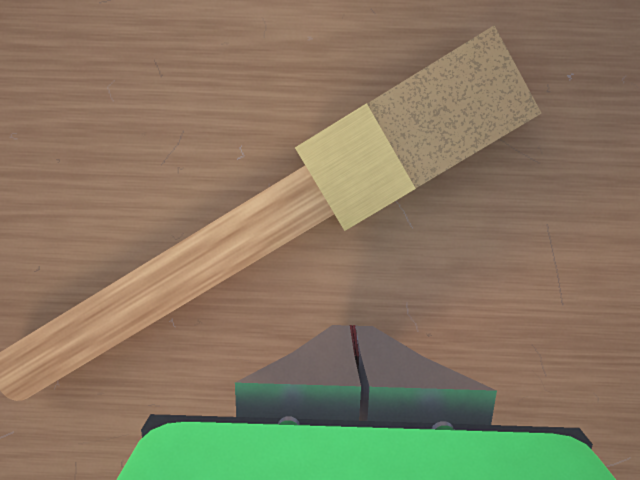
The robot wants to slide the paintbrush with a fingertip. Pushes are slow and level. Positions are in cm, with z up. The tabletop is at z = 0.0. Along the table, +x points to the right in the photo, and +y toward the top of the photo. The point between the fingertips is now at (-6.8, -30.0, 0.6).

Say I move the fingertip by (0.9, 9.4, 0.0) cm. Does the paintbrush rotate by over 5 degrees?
Yes.

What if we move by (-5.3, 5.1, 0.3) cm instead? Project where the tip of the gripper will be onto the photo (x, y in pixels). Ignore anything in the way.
(191, 201)

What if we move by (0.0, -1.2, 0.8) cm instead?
(352, 392)
